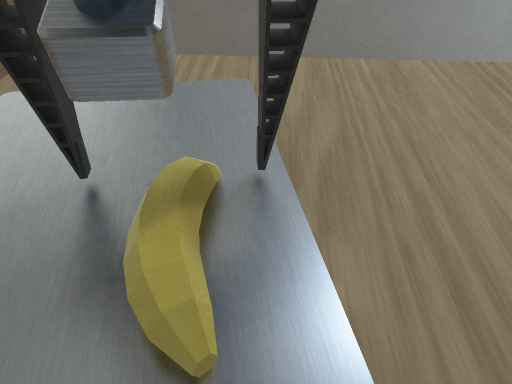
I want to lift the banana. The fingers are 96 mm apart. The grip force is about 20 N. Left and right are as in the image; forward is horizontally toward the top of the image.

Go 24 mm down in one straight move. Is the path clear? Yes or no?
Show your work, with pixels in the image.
Path of the gripper's tip: (174, 169) to (179, 202)
Height above the table: 6 mm to -19 mm
After 7 mm, a finger hits the table at (93, 178).
Answer: No
